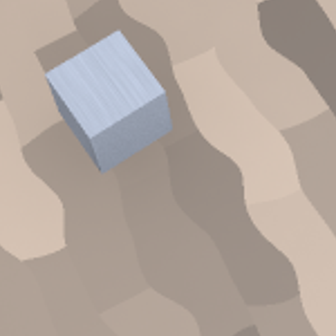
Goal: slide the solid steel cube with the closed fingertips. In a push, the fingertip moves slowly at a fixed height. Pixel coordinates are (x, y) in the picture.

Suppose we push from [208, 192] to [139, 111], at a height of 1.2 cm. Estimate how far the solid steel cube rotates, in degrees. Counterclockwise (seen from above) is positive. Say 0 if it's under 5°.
19
